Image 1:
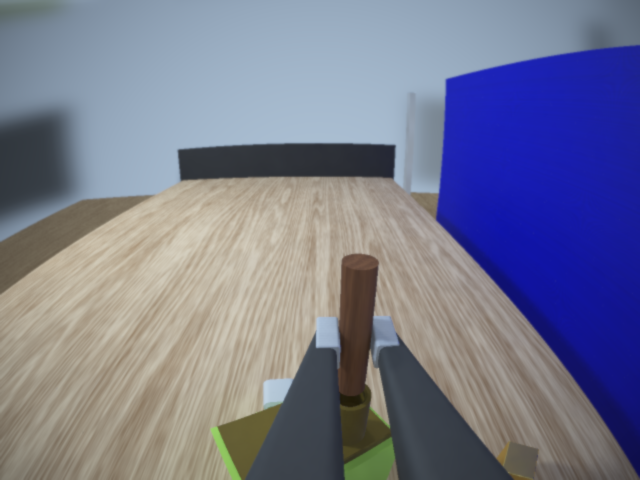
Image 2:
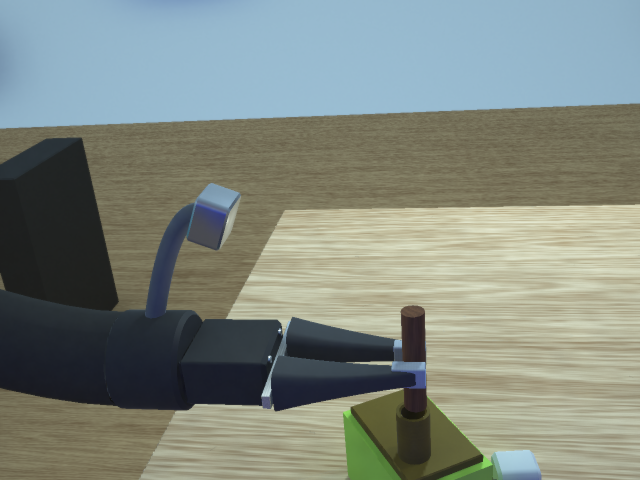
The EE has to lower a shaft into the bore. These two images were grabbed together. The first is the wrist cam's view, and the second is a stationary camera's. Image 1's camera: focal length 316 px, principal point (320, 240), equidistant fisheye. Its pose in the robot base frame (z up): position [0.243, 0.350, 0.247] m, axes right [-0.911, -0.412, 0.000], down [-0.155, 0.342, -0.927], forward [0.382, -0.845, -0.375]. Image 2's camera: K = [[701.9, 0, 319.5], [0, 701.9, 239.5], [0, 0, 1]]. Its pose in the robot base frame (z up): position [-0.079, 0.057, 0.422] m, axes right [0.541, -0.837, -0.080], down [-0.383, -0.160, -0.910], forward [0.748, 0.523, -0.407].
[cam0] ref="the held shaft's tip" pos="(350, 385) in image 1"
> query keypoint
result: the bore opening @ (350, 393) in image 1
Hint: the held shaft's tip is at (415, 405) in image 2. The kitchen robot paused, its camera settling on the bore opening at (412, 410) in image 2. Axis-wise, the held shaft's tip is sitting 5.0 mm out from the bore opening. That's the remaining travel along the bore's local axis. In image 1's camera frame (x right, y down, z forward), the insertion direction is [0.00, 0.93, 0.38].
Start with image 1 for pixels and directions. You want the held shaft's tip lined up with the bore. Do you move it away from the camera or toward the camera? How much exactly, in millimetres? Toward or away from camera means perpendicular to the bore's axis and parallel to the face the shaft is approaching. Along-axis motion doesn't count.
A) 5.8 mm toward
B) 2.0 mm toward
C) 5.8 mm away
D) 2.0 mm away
B

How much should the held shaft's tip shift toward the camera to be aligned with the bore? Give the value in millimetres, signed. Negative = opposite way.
2.0
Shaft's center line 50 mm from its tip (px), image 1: (356, 311)
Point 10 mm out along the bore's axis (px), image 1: (351, 382)
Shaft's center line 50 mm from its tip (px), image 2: (413, 343)
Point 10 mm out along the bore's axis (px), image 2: (412, 398)
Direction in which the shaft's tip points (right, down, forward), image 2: [0.08, 0.91, 0.41]
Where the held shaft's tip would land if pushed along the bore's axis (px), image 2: (415, 411)
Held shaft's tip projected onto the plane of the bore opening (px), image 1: (350, 391)

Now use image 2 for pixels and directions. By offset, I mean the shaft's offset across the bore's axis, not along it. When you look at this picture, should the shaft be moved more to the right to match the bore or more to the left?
left

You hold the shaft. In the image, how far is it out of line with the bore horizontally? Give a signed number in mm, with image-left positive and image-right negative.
-2.0 mm
